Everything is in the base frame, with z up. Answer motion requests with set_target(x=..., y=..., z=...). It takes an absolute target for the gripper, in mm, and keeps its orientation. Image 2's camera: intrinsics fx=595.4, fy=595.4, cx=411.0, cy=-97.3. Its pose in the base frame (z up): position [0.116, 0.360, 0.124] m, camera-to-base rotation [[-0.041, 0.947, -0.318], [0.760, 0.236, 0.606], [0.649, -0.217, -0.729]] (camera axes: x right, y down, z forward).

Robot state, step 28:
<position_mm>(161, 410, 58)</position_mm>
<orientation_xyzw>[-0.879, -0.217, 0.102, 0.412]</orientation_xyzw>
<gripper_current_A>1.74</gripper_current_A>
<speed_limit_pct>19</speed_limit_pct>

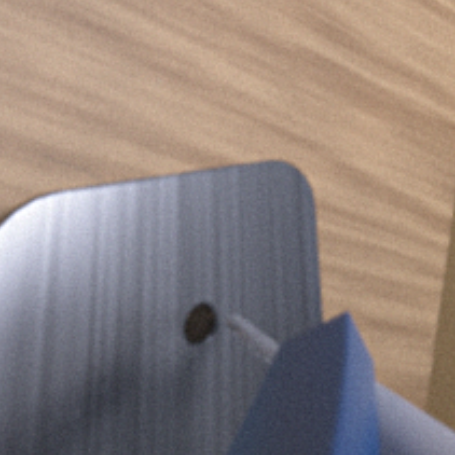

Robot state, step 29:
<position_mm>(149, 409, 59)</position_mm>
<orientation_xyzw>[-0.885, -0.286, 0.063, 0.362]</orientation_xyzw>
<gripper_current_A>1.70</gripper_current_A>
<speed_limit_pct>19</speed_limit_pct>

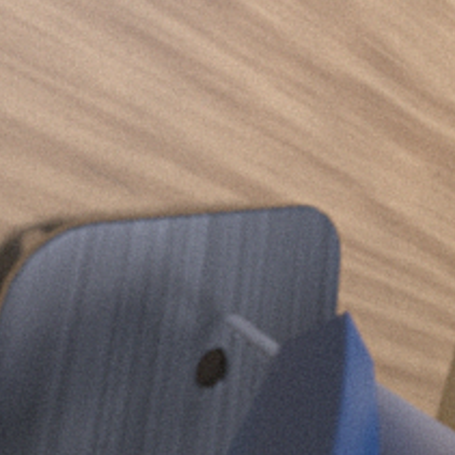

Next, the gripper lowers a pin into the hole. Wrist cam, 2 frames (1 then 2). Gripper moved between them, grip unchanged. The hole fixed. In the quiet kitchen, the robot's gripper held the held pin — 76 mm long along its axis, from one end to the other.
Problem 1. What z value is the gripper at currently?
59
